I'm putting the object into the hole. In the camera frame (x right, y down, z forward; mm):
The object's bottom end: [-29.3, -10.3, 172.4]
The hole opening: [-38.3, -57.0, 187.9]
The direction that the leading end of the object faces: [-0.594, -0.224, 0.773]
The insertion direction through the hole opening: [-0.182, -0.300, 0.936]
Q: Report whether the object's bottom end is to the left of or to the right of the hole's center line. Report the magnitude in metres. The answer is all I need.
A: Right, 0.0036 m
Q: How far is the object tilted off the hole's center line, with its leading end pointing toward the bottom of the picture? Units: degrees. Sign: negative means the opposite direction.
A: 1
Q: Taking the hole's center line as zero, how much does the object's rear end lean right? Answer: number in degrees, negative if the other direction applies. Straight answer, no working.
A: 26
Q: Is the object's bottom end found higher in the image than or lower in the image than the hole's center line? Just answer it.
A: Lower
